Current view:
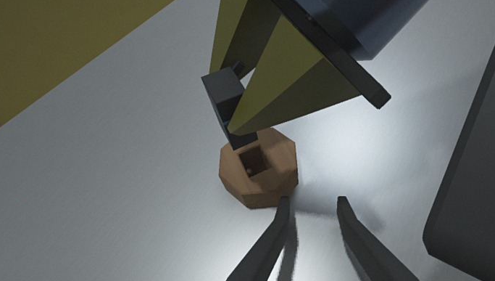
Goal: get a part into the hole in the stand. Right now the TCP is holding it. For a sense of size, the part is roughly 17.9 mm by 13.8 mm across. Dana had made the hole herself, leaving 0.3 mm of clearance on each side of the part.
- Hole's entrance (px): (254, 160)

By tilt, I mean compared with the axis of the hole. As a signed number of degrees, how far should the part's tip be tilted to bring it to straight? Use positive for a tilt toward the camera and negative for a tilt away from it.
+2°

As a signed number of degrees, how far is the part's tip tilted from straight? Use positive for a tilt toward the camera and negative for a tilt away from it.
-2°
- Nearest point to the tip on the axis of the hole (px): (245, 131)
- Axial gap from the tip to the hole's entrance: 28.4 mm
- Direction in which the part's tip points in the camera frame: [0.01, 0.51, 0.86]

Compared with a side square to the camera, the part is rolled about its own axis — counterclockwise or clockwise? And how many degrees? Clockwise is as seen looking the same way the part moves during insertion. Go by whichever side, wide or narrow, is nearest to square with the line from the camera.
9° counterclockwise
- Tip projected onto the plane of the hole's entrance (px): (248, 161)
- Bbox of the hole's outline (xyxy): [237, 144, 271, 177]

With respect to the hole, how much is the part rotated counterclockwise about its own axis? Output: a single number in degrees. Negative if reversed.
+2
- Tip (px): (239, 133)
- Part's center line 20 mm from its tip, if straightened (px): (230, 106)
